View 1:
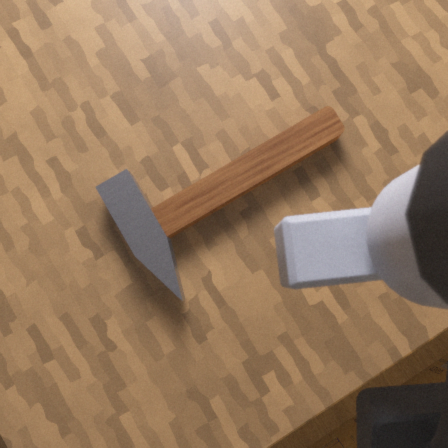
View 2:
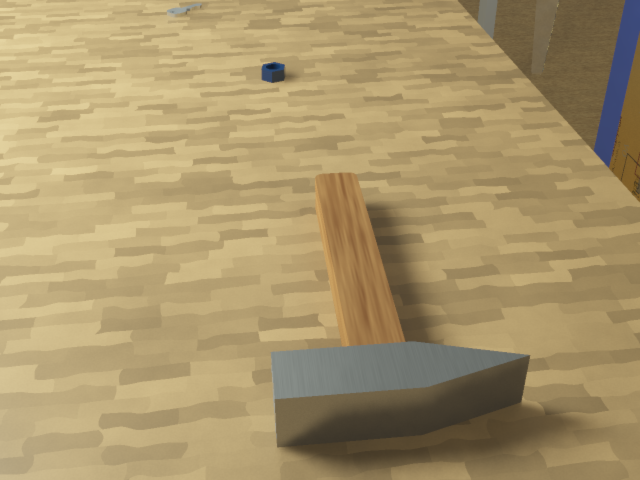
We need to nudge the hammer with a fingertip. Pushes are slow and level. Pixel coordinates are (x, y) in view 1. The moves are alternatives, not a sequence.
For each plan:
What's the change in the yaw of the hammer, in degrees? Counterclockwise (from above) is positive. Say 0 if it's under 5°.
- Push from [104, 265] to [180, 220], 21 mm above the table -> 43
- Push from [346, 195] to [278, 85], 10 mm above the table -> 25
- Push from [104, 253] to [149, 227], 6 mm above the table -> 0
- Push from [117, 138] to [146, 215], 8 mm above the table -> 0
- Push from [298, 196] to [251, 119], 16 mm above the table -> 25
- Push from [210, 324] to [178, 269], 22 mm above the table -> 0
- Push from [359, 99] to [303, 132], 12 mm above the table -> 0
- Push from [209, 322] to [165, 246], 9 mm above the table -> -13
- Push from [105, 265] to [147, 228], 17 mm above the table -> 0
